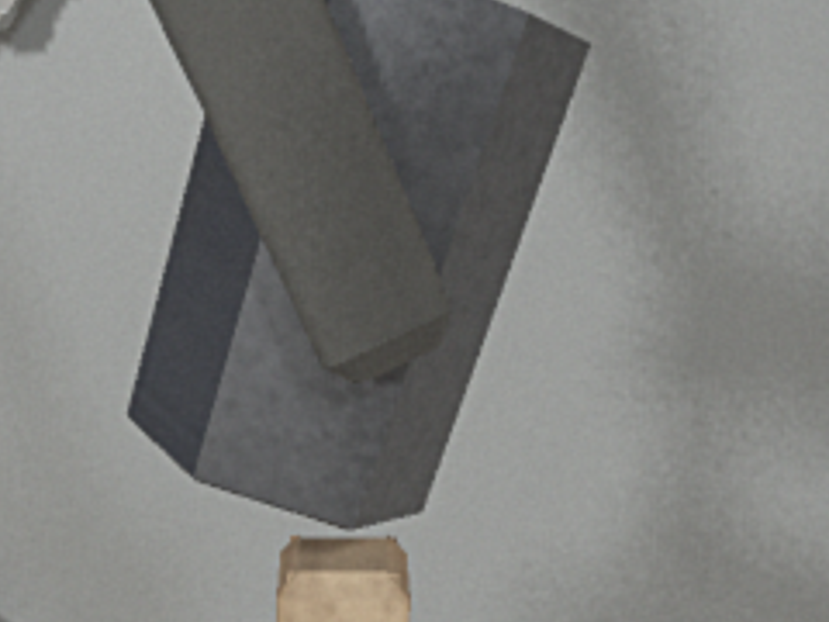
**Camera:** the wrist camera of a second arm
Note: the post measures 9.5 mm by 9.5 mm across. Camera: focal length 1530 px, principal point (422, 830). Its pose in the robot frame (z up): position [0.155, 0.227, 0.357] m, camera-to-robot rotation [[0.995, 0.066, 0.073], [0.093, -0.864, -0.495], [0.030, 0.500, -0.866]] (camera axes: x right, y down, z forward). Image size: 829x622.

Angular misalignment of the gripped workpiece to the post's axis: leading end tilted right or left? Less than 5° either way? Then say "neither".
Left
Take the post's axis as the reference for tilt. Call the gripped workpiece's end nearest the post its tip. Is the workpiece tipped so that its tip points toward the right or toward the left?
Its tip points toward the left.
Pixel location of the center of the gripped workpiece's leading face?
(276, 468)
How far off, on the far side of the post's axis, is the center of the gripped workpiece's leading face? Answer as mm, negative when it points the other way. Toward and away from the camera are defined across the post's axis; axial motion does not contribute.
2
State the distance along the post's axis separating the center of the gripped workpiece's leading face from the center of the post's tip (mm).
6
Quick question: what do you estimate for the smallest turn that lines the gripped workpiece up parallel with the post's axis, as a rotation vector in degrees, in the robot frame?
[5, -1, 18]
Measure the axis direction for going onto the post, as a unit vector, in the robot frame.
[0.06, -1.00, -0.05]
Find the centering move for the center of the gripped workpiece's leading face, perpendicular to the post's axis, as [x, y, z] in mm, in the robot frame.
[4.8, 0.2, 1.9]
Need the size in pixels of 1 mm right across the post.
13.8
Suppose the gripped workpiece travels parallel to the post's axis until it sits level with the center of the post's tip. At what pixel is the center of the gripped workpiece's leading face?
(278, 542)
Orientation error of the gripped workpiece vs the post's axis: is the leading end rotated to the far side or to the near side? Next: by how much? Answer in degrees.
4.0° to the near side
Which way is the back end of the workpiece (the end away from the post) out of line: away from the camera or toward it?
Away from the camera
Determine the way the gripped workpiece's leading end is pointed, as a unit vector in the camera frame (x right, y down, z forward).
[-0.33, 0.84, 0.44]
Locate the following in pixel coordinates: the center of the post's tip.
(343, 554)
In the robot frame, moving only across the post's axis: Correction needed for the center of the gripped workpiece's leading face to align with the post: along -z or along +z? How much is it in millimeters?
2 mm +z
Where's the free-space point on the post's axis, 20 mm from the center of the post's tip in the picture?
(344, 267)
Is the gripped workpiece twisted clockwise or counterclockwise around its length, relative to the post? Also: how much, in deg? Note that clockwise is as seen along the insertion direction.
30.2° counterclockwise
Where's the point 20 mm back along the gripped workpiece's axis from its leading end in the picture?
(365, 182)
